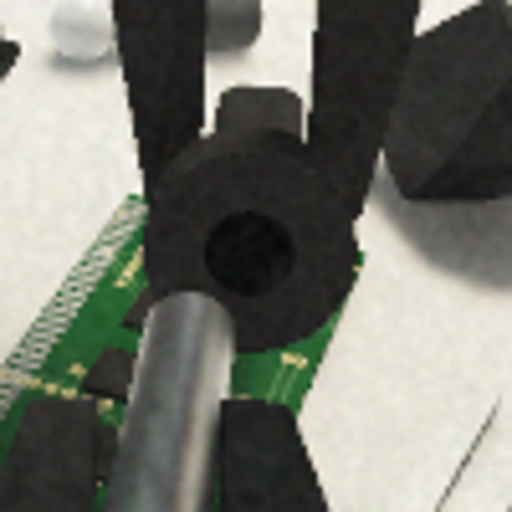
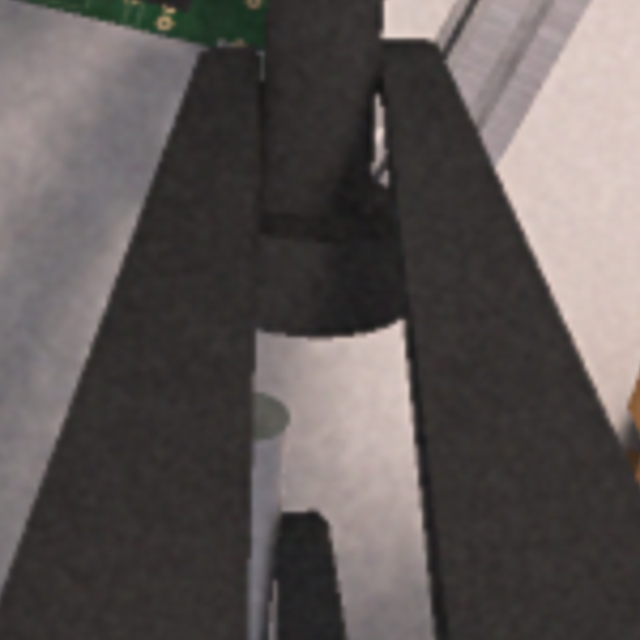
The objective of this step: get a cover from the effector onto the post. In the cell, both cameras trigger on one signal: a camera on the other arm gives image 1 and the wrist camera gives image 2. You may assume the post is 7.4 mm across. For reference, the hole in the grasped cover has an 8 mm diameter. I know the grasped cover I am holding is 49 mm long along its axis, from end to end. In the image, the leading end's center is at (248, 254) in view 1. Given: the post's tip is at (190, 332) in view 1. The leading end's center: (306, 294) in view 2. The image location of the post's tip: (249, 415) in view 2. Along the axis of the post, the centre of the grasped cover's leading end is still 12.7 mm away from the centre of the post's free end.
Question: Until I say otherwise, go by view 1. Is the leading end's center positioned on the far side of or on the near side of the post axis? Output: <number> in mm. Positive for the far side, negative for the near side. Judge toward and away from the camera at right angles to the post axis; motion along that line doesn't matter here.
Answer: -1
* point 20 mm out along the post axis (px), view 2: (268, 210)
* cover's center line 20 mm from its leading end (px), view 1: (254, 186)
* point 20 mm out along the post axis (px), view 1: (209, 221)
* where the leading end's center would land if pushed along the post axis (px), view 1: (239, 327)

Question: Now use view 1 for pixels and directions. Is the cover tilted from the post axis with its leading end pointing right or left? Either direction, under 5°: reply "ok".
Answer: ok
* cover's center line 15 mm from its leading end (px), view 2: (317, 126)
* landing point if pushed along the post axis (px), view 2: (294, 423)

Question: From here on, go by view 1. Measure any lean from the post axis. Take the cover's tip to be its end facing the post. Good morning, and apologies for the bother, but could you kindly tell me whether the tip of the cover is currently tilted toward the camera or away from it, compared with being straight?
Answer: Toward

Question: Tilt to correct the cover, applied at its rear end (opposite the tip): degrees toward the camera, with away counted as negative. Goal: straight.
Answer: 8.2°

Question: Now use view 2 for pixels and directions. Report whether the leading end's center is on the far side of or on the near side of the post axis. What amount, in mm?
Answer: near side, 1 mm

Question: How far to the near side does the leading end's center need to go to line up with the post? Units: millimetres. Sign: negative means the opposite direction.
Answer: -1
